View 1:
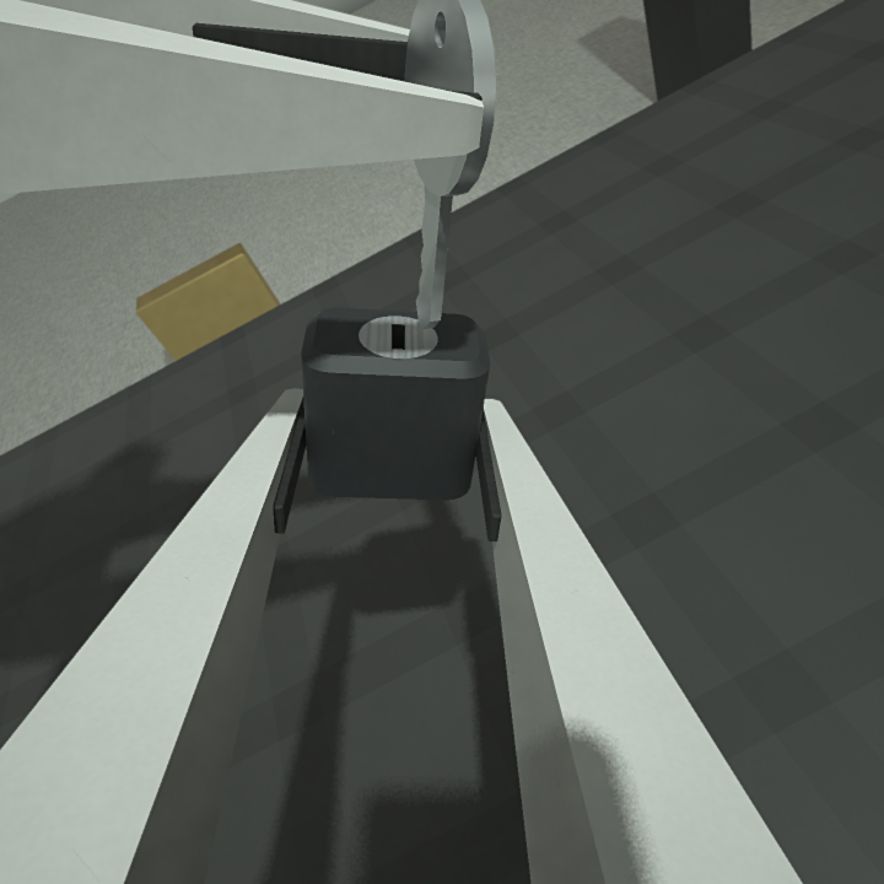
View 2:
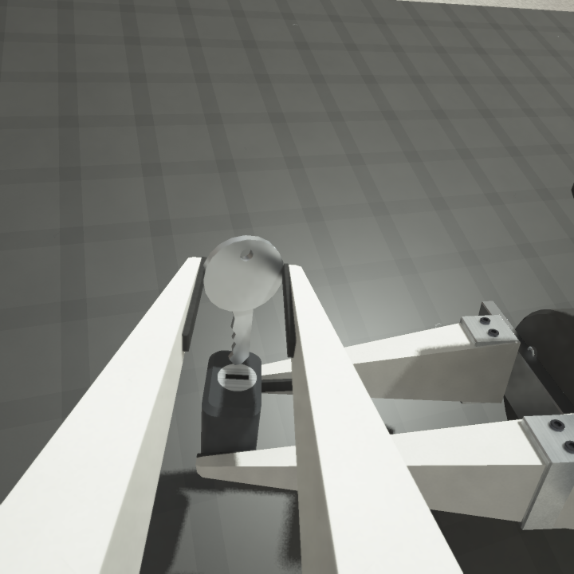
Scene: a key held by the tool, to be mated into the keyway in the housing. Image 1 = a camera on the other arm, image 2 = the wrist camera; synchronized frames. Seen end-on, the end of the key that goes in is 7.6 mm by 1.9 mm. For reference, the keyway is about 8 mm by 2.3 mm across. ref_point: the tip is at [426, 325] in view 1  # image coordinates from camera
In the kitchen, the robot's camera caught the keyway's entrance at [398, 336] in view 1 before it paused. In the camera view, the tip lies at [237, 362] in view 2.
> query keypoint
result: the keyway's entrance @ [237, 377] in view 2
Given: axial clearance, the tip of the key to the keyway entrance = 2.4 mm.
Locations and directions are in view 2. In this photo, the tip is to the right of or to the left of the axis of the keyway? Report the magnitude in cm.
left, 0.03 cm
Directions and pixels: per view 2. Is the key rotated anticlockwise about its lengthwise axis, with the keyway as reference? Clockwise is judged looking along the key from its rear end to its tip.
yes
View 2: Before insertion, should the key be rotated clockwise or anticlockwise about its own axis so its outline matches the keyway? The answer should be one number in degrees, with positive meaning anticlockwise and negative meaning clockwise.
-19
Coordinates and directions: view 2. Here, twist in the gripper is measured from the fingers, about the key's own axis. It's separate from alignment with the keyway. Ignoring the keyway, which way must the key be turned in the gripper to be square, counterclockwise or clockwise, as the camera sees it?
It must be turned clockwise in the gripper.
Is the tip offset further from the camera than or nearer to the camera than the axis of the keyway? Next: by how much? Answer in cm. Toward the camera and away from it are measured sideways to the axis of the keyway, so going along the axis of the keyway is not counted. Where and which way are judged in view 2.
further, 0.46 cm
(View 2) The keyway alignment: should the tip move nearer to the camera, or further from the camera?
nearer
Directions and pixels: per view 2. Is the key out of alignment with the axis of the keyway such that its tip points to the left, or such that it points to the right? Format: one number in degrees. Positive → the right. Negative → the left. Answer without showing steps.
0
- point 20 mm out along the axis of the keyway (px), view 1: [404, 224]
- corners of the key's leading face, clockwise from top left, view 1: [418, 322], [429, 321], [433, 327], [423, 329]
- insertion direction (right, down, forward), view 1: [-0.09, 0.76, 0.65]
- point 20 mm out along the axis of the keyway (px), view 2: [240, 331]
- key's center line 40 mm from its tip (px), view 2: [244, 263]
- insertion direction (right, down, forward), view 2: [-0.11, 0.85, 0.52]
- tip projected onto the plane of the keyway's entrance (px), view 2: [236, 367]
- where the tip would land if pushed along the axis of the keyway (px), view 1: [425, 337]
